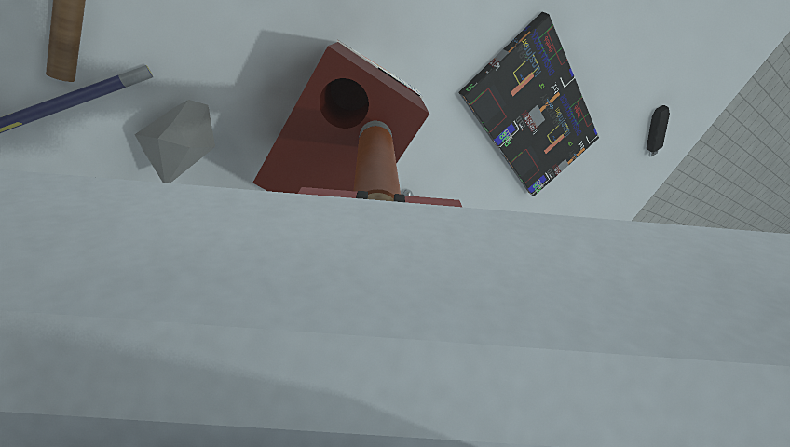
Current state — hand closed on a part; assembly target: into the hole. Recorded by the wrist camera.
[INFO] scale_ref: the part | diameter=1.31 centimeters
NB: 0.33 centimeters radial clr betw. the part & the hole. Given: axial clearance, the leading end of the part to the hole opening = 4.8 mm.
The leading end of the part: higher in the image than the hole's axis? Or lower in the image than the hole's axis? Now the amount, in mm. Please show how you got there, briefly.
Leading end at (375, 136), hole at (344, 103)
Gap along the axis ≈ 4.8 mm
Pushed straight in, it lands at (375, 133)
Its miss has a component of 30.0 px down in the image
Scale that way ≈ 2.48 px/mm
Offset = 30.0 / 2.48 = 12.1 mm
So: 12.1 mm lower

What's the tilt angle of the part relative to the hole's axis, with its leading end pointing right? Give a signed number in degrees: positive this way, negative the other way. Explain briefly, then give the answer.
Leading end at (375, 136)
50 mm back along its center line: (376, 178)
If it were straight, that would be at (373, 173)
The difference has a component of 2.9 px right
At about 3.32 px/mm, that's 2.9 / 3.32 = 0.9 mm
Its tail end leans asin(0.9 / 50) = 1° that way, so its leading end points left
So: -1

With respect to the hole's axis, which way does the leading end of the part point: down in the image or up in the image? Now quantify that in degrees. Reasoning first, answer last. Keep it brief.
Leading end at (375, 136)
50 mm back along its center line: (376, 178)
If it were straight, that would be at (373, 173)
The difference has a component of 4.5 px down in the image
At about 3.17 px/mm, that's 4.5 / 3.17 = 1.4 mm
Its tail end leans asin(1.4 / 50) = 2° that way, so its leading end points up in the image
So: 2° up
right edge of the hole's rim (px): (368, 103)
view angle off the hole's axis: 10°
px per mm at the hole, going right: 2.5
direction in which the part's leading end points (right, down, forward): [-0.04, -0.43, 0.90]
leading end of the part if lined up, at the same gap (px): (343, 105)
